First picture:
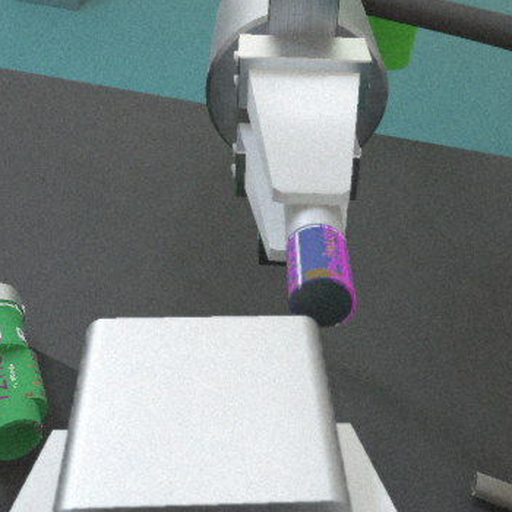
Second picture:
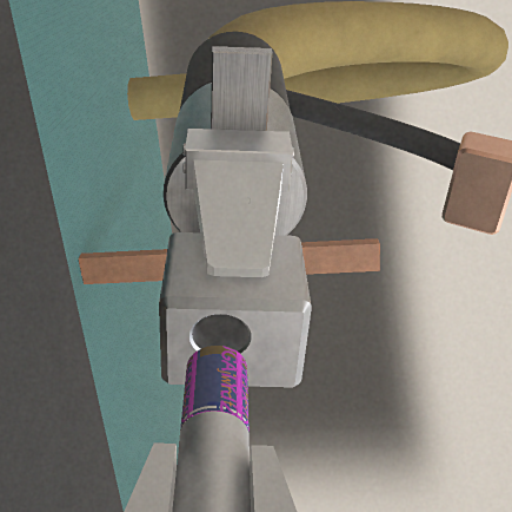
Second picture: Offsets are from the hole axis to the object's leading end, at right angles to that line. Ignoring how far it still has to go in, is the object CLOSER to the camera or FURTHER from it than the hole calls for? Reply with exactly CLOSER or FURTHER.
CLOSER

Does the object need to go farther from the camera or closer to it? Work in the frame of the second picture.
Farther from the camera, by 20.0 mm.

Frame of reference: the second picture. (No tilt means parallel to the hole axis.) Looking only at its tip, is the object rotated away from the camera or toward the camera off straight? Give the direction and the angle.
Away from the camera, 4°

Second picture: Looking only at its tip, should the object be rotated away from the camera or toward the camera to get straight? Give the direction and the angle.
Toward the camera, 4°

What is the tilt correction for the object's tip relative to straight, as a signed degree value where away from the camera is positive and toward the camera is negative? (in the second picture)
-4°

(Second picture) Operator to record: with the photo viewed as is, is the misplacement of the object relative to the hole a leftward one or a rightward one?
Leftward

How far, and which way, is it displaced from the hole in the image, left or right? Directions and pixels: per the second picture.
0.7 mm left
